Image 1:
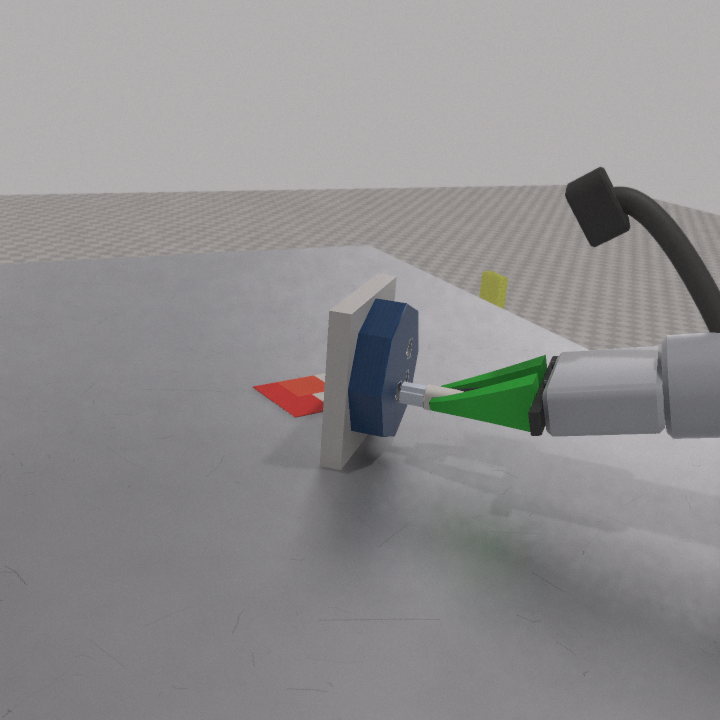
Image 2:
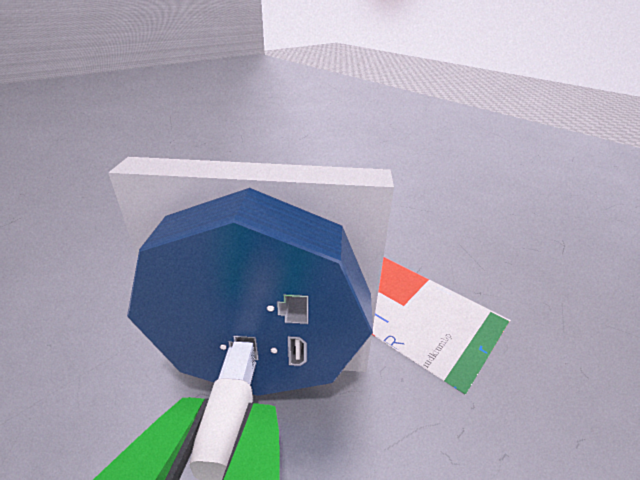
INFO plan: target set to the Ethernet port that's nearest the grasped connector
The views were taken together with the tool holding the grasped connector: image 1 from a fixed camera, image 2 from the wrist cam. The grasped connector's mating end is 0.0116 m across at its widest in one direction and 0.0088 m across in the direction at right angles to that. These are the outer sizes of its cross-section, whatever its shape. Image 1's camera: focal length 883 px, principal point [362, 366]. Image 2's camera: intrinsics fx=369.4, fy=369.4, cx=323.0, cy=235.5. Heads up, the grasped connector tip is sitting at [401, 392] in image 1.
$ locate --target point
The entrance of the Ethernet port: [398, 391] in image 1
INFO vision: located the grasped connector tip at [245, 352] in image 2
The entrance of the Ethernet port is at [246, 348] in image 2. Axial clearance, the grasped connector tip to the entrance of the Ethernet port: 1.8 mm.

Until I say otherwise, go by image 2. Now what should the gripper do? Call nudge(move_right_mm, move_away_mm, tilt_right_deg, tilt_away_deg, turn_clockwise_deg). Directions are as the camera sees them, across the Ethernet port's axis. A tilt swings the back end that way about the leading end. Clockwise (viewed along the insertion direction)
nudge(0.0, 0.0, 0, 0, 0)

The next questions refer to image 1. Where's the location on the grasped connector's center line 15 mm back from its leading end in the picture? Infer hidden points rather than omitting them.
[425, 396]

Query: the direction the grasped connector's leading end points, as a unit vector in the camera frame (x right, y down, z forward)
[-0.95, -0.18, 0.26]

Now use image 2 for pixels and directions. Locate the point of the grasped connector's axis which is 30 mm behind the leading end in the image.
[220, 437]

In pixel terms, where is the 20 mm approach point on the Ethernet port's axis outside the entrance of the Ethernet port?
[231, 399]

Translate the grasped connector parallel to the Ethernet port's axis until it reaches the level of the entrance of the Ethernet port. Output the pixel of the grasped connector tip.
[246, 348]

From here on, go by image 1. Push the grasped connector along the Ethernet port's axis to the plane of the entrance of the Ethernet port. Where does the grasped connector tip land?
[398, 391]
